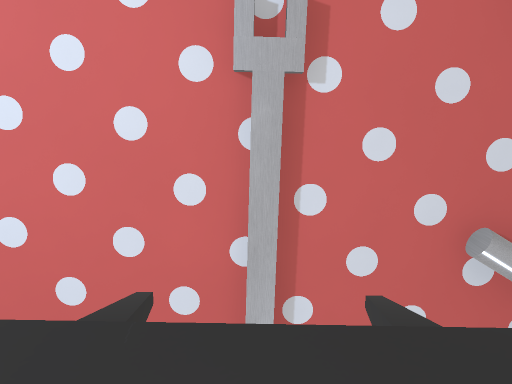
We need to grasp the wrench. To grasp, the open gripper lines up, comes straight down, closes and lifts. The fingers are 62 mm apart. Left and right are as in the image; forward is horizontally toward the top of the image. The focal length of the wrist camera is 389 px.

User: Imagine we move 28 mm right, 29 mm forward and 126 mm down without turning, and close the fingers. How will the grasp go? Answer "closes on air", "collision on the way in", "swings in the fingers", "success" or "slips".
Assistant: collision on the way in

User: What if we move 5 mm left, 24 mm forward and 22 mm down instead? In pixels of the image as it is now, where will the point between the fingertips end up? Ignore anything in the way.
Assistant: (243, 203)

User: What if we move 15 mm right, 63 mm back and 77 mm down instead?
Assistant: (287, 341)
